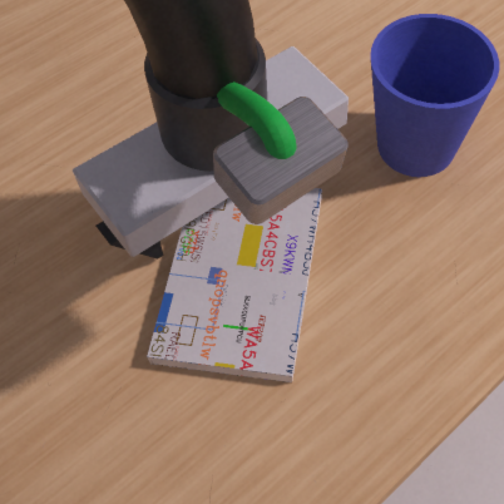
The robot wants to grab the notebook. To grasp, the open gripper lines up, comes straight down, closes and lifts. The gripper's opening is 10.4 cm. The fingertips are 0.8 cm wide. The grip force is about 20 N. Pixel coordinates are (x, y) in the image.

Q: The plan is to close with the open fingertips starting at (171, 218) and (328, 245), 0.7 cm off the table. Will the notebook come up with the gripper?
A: Yes.
